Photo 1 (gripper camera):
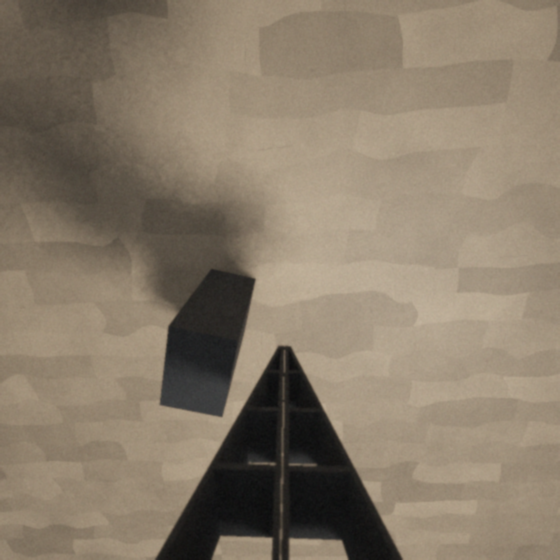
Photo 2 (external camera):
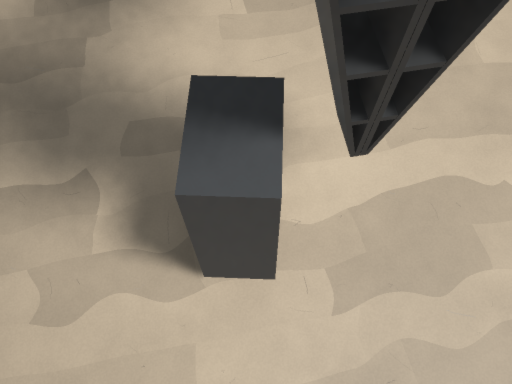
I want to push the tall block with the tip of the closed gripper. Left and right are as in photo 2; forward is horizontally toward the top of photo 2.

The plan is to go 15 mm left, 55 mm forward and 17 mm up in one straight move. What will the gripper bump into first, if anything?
Nothing
